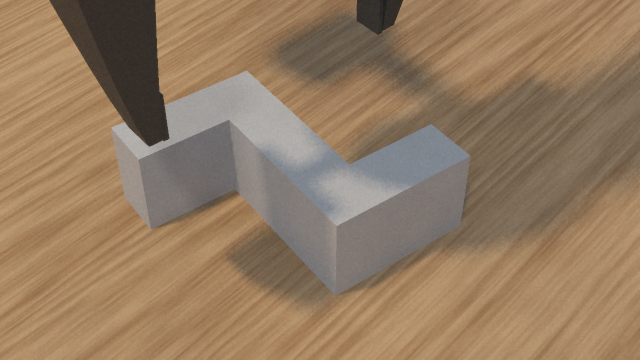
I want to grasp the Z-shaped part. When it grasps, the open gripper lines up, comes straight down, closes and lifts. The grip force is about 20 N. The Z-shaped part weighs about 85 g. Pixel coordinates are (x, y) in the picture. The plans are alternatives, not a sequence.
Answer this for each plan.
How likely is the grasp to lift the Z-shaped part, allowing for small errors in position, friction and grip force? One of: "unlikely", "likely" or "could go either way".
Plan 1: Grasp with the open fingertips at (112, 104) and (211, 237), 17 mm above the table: likely
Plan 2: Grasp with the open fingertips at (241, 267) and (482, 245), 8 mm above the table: unlikely
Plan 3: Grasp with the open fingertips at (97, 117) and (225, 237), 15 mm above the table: likely
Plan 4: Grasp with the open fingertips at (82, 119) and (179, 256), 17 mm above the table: likely
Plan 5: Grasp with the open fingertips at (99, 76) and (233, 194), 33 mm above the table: could go either way
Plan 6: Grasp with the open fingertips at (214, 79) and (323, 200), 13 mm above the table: unlikely
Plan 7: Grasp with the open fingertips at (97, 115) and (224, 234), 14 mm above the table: likely
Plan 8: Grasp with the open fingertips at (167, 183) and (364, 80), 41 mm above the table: unlikely
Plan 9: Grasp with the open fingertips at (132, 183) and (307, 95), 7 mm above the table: unlikely
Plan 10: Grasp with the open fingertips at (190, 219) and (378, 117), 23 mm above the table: likely
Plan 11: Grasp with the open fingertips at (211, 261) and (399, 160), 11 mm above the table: likely
